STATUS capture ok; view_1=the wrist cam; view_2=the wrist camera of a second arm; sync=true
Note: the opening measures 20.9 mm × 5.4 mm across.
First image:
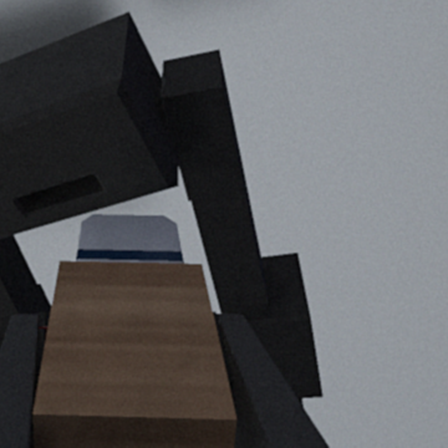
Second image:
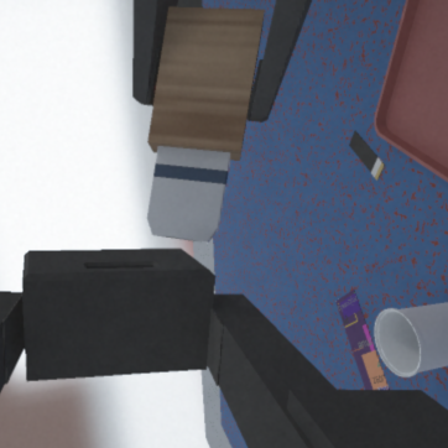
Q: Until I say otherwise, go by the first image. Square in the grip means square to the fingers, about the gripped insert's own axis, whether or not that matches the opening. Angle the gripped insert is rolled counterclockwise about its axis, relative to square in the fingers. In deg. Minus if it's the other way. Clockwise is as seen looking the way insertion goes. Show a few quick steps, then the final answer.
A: Across its tip, its midline runs from (91, 222) to (165, 223)
Square in the fingers, that would run from (91, 221) to (165, 224)
So it's rolled about 2° counterclockwise
So: +2
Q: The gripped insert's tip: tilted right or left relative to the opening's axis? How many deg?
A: Left, 1°
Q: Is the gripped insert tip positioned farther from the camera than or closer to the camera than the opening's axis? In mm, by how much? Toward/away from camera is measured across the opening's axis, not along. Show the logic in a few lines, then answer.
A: The first image: tip at (128, 223), opening at (59, 196)
The second image: tip at (180, 238), opening at (121, 264)
Let g be the gap along the axis, d the offset away from the first image's camera, and s the offset to the right in the first image
s ≈ 16.5 mm
In the first image it looks 2.7 mm out along the axis: 0.69 g + 0.73 d - 0.06 s = 2.7
In the second image it looks 8.0 mm out along the axis: 0.97 g - 0.24 d - 0.1 s = 8.0
Solving: g = 9.1 mm, d = -3.5 mm
So: Closer, 3.5 mm
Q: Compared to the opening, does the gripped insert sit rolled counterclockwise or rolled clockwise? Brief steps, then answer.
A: Across its tip, its midline runs from (91, 222) to (165, 223)
Matched to the opening, that would run from (95, 236) to (162, 209)
So it's rolled about 25° clockwise
So: Clockwise
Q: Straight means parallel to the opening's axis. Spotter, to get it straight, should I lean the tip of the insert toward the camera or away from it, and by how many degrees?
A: Toward the camera, 17°
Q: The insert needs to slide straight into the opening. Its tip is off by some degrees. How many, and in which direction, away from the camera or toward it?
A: 17 degrees, away from the camera.
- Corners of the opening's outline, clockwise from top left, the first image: (15, 200), (93, 175), (103, 192), (26, 215)
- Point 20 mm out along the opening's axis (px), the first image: (45, 260)
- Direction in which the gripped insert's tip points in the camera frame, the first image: [0.03, -0.36, 0.93]
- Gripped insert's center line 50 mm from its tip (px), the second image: (209, 63)
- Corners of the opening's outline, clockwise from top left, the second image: (86, 263), (153, 261), (157, 266), (88, 268)
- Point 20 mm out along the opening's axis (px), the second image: (123, 197)
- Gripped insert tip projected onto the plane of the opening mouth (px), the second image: (178, 268)
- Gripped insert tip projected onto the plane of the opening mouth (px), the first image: (130, 195)
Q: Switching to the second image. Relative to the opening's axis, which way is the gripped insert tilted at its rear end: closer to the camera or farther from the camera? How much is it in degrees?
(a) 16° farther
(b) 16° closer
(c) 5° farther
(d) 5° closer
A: a
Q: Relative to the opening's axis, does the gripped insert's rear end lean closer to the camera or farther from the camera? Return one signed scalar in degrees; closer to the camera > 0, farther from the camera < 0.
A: -16
